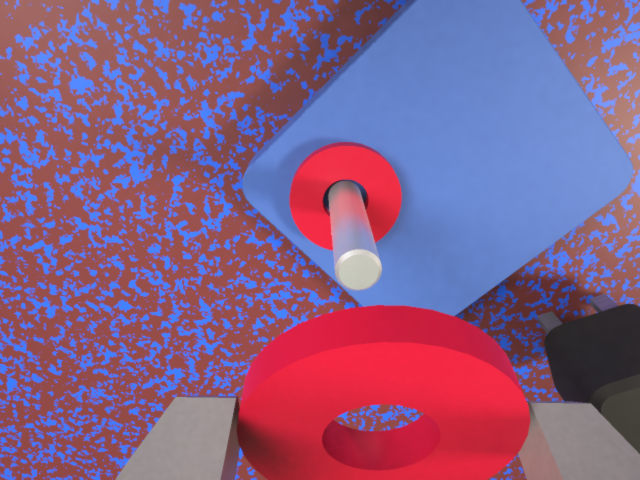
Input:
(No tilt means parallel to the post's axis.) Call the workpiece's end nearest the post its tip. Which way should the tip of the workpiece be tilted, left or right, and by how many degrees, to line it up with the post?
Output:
Left, 3 degrees

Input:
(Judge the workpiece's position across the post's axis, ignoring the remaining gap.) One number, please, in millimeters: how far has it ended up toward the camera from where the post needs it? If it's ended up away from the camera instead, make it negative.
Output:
+4.8 mm

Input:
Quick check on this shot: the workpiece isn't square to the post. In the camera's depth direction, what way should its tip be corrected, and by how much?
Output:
Away from the camera, 11°

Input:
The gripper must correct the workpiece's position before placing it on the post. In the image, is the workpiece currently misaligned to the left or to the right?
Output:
To the left

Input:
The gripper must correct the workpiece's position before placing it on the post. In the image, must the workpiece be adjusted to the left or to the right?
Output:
To the right

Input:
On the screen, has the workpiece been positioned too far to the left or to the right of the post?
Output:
It has been positioned too far to the left.
